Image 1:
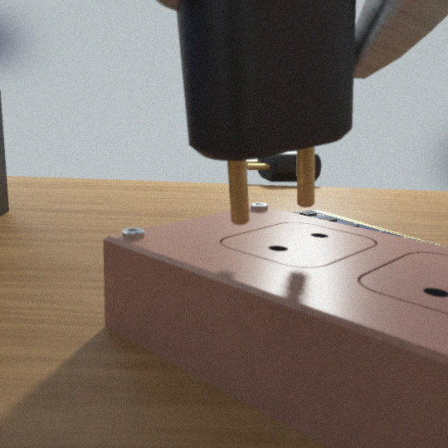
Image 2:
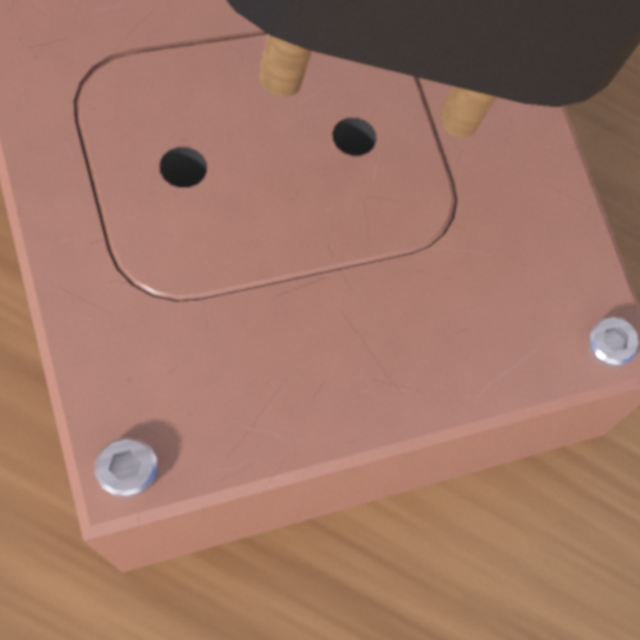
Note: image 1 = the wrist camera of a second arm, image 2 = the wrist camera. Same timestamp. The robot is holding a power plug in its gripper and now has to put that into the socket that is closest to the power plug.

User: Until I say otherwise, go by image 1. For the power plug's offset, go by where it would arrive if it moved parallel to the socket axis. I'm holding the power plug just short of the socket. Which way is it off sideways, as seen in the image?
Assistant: Left.
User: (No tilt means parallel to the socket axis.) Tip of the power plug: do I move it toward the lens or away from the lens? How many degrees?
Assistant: Toward the lens, 8°
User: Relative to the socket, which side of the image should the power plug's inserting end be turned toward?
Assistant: Left
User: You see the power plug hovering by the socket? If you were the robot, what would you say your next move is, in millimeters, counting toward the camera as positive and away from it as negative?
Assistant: -7.8 mm
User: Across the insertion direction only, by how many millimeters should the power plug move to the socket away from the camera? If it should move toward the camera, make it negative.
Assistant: +7.8 mm
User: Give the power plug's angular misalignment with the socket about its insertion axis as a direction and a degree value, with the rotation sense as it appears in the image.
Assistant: clockwise 20 deg
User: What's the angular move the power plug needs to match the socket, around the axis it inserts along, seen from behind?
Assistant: 20 degrees counterclockwise
